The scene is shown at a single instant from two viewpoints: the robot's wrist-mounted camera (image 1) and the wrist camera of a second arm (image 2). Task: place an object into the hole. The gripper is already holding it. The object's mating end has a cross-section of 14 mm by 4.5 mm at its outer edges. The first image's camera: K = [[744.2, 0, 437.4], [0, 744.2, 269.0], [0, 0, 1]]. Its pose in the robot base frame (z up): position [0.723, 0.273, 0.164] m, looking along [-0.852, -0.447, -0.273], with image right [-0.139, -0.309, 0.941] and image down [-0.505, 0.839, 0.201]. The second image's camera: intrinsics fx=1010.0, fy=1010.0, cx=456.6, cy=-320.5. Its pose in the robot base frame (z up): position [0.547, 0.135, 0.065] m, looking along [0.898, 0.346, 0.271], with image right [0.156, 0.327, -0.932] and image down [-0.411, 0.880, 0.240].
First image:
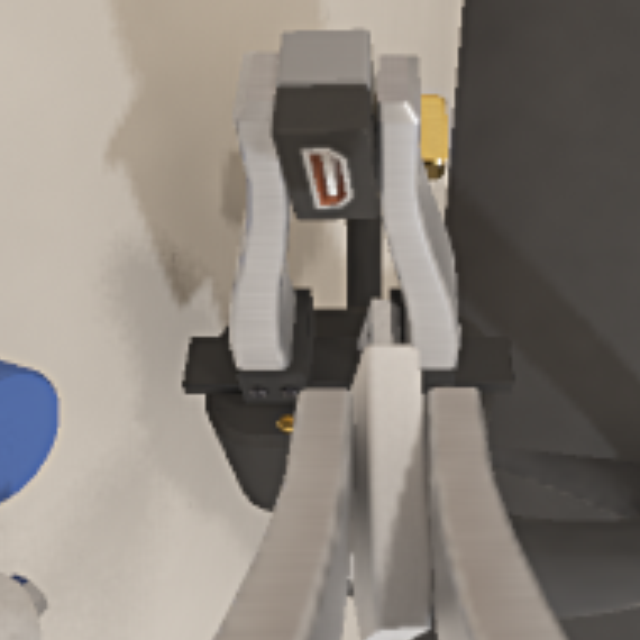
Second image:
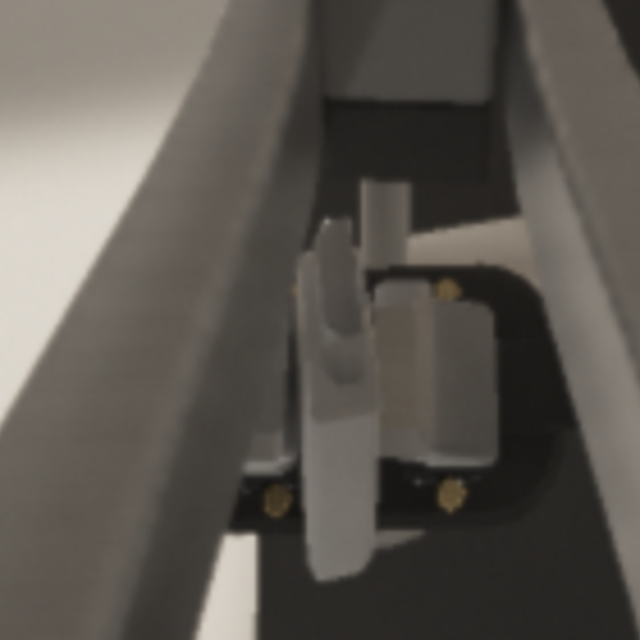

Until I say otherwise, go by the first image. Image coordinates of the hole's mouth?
x=329, y=179
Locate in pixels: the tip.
x=379, y=319
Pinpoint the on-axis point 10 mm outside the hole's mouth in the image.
x=326, y=227
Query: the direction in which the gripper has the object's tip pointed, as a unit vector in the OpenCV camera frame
[-0.08, -0.85, 0.51]
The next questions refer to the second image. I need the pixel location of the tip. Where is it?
x=337, y=273
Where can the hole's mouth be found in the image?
x=414, y=82
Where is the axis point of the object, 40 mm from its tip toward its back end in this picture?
x=334, y=476
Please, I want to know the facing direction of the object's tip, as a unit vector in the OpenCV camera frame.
[0.06, -0.91, -0.42]
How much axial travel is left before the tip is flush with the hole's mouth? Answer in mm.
25.6 mm
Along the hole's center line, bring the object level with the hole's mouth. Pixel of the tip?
x=329, y=107
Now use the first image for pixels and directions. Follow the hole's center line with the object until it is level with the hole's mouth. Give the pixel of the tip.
x=379, y=191
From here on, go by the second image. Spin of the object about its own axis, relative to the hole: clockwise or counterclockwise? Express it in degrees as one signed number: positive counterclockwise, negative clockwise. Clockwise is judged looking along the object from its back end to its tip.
-13
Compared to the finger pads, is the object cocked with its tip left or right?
right
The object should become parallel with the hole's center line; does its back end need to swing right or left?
right
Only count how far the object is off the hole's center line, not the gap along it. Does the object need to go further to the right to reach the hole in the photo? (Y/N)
Y
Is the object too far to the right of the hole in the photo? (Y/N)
N
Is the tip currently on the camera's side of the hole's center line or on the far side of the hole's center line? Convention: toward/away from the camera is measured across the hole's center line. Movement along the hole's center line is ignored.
camera's side
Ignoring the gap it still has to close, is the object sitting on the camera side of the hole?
Yes
